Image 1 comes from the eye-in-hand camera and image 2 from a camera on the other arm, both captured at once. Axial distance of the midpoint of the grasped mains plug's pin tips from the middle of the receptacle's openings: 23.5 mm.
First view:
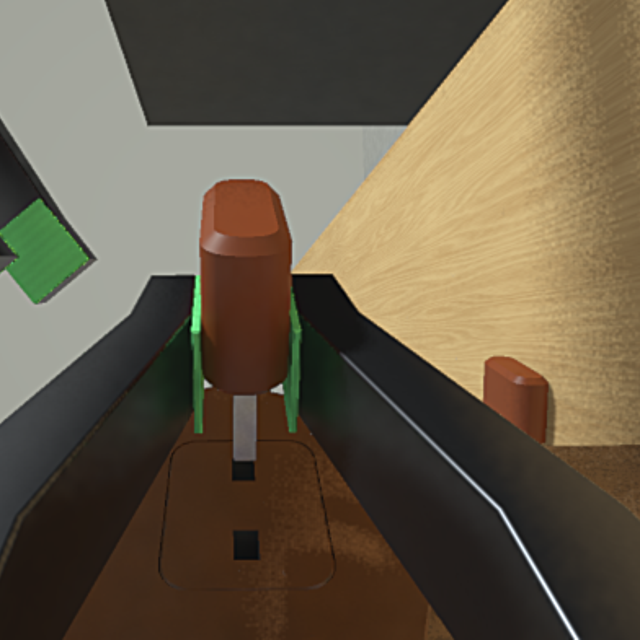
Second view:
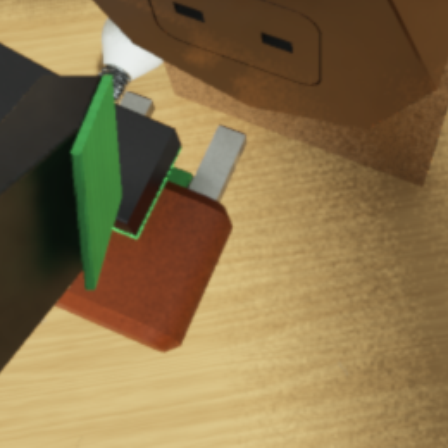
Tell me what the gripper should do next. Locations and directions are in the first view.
Shift the grasped mains plug 1 mm right. Then slide it straight in.

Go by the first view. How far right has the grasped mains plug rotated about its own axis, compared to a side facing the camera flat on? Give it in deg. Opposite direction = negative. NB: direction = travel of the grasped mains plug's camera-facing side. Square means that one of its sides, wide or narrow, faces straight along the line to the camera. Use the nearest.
2

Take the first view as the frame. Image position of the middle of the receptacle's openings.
(244, 504)

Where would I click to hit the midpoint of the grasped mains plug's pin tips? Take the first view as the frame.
(242, 415)

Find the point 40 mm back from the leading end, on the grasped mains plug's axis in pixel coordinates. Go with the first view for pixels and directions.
(243, 233)

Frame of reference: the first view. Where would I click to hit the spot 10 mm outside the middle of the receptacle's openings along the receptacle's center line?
(245, 468)

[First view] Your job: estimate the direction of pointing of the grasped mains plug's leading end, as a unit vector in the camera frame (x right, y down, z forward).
[0.00, 0.93, 0.37]

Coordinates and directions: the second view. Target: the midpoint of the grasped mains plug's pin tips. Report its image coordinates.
(187, 114)

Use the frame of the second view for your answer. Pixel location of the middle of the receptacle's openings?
(232, 27)

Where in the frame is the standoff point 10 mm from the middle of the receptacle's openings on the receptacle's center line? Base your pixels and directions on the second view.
(214, 63)

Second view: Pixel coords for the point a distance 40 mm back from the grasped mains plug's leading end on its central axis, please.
(100, 290)

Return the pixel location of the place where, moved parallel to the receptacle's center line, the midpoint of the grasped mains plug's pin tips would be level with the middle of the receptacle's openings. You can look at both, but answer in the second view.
(232, 25)

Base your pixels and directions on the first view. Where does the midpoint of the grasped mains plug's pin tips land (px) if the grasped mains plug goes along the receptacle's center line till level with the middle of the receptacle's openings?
(241, 504)

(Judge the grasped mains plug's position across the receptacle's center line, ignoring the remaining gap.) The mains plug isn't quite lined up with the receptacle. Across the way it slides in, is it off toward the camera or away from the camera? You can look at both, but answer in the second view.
toward
